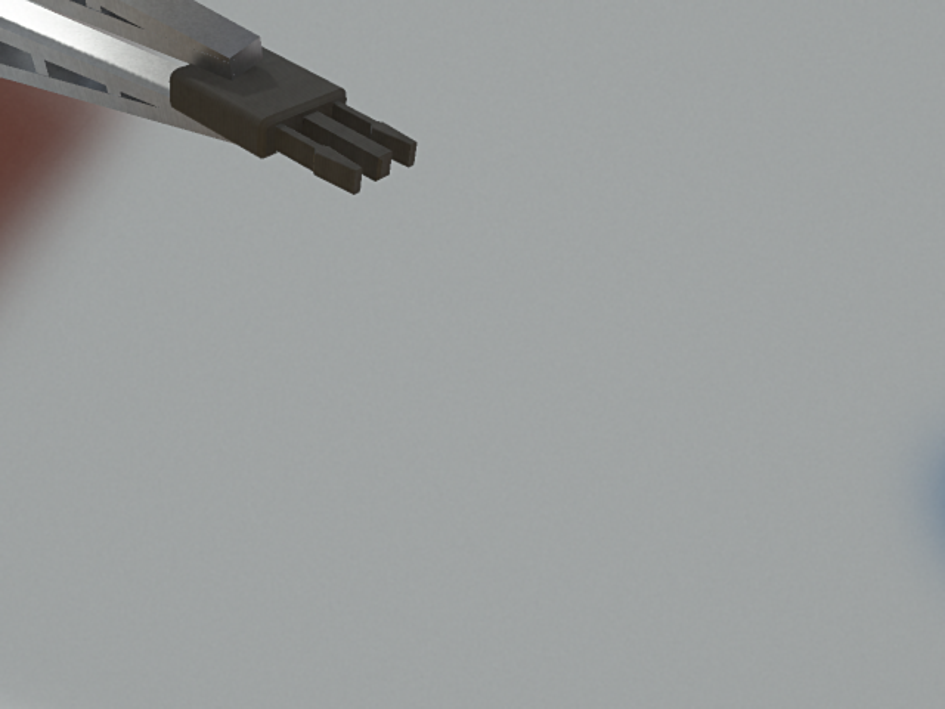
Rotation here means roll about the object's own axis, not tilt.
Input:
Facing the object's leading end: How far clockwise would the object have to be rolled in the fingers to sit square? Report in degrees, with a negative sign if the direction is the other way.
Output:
-10
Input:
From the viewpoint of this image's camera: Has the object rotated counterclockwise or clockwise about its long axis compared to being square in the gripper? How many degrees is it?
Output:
clockwise, 10 degrees
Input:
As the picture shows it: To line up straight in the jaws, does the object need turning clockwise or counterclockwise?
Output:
counterclockwise
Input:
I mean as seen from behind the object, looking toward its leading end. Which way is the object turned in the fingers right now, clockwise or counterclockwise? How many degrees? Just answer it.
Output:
counterclockwise, 10 degrees
